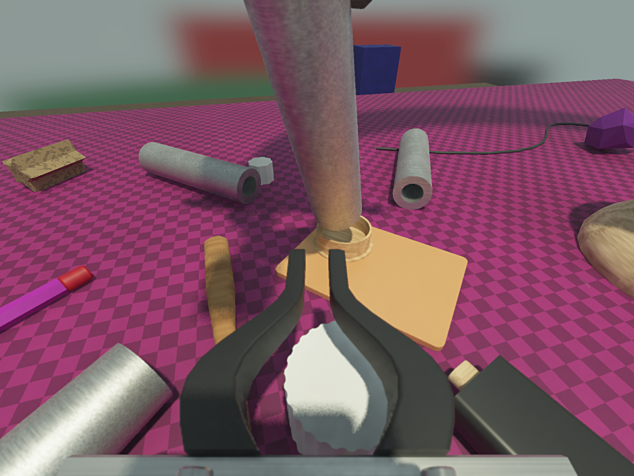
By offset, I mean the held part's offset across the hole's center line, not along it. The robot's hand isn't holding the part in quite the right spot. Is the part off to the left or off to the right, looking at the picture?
It's off to the left.

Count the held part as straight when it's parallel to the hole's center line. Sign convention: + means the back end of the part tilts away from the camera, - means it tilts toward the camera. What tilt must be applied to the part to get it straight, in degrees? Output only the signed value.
+24

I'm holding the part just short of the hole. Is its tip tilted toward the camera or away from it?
Away from the camera.

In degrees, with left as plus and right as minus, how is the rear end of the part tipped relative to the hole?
+8°

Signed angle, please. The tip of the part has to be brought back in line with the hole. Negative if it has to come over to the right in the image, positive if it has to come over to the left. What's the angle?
8°

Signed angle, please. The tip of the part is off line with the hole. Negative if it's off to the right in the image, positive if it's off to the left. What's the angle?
-8°

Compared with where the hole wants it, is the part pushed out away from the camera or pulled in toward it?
Pulled in
